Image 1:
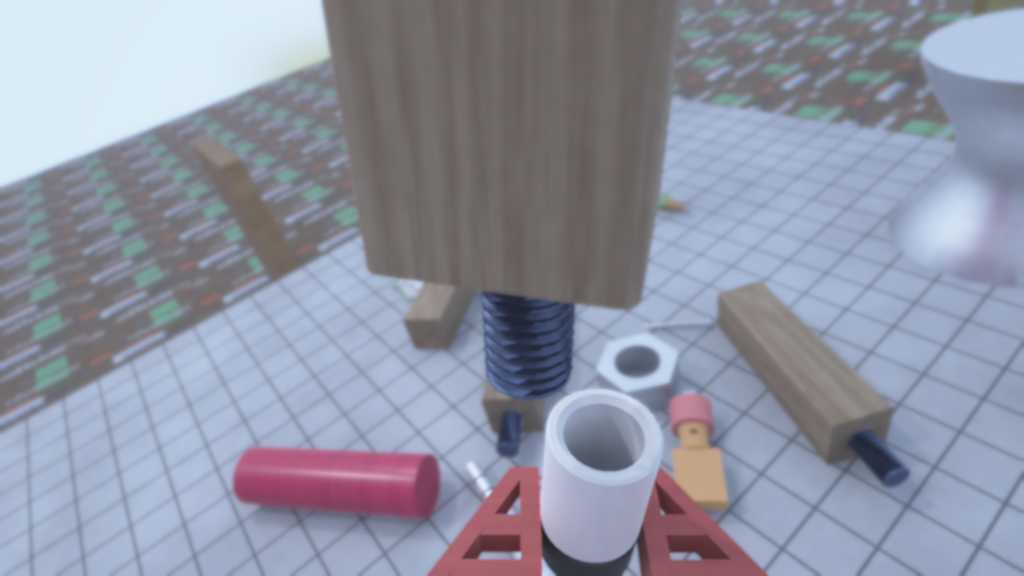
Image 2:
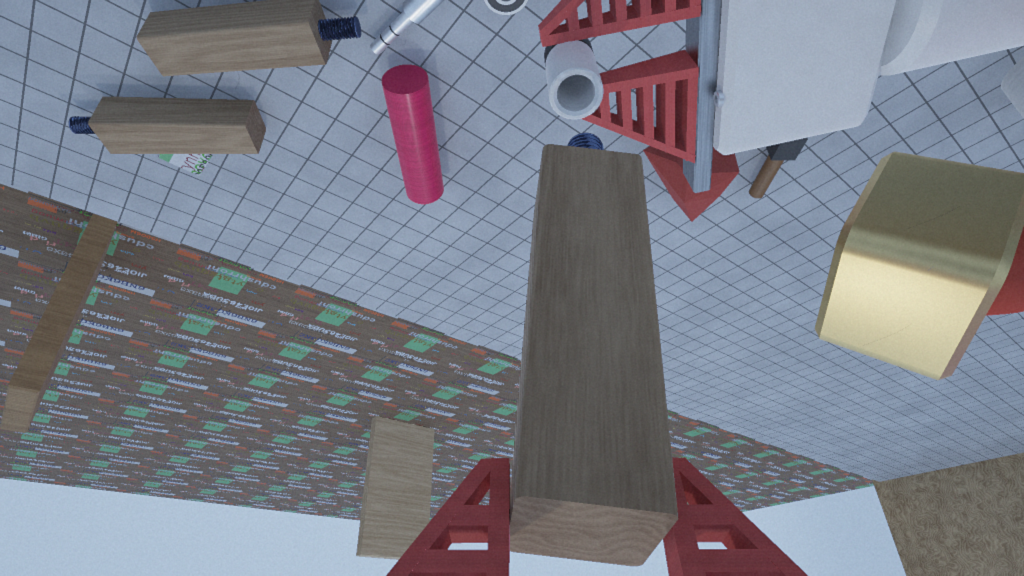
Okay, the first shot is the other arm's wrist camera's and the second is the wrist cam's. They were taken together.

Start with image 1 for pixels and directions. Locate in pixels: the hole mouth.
x=604, y=431

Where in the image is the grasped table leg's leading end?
x=528, y=371

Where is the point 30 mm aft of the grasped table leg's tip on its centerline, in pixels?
x=527, y=104

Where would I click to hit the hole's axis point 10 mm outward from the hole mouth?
x=614, y=377

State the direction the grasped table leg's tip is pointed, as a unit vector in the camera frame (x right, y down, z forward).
[0.02, 0.84, 0.54]

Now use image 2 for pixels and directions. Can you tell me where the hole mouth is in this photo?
x=576, y=94

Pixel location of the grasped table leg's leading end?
x=584, y=147

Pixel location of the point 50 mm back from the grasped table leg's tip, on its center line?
x=584, y=281

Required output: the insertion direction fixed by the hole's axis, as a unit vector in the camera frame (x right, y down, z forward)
[-0.01, -0.69, 0.72]

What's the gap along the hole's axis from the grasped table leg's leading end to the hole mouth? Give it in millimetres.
11 mm

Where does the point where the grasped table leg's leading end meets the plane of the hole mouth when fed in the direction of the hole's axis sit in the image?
x=581, y=127

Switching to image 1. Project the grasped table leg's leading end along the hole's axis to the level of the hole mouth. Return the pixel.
x=526, y=431

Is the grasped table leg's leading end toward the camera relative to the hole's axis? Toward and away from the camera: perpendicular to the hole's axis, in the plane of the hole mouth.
yes

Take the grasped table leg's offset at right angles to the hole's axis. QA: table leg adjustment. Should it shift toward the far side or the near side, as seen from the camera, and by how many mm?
Far side, 2 mm

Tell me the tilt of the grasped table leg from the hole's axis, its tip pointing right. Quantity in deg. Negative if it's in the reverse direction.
3

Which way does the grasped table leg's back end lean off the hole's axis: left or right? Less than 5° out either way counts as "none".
none

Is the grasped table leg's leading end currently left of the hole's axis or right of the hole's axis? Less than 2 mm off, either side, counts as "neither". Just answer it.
left

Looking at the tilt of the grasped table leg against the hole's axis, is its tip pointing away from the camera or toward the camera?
toward

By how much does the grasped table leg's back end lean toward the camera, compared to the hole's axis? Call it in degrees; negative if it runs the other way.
-6

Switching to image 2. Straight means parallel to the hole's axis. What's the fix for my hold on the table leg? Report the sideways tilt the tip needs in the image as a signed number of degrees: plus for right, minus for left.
-6°

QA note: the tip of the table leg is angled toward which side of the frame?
Right
